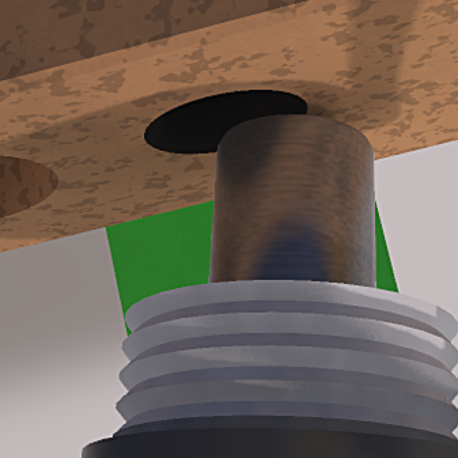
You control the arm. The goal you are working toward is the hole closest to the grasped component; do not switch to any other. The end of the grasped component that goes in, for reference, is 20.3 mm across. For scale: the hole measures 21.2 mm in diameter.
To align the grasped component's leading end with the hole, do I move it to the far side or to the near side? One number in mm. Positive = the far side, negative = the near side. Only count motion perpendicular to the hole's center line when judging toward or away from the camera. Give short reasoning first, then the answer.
Tip at x=295, y=146, hole at x=226, y=123
Gap along the axis ≈ 3.4 mm
Pushed straight in, it lands at x=290, y=122
Its miss has a component of 11.2 px to the far side
Scale that way ≈ 2.62 px/mm
Offset = 11.2 / 2.62 = 4.3 mm
Answer: -4.3
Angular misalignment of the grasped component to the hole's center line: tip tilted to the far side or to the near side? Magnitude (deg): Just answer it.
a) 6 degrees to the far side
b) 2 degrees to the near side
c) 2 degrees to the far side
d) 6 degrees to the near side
a
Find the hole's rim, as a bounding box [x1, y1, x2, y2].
[144, 89, 307, 154]
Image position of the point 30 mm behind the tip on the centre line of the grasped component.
x=289, y=383
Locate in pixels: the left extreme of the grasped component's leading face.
x=222, y=146
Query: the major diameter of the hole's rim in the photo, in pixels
166 px
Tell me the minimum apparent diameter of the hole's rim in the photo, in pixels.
57 px
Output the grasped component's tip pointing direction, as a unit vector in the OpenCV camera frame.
[0.03, -0.87, 0.49]
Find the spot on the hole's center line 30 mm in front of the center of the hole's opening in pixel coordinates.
x=271, y=362
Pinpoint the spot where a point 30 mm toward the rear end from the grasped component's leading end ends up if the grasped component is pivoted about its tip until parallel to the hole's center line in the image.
x=346, y=382
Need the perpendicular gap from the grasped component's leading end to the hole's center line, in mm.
9.2 mm
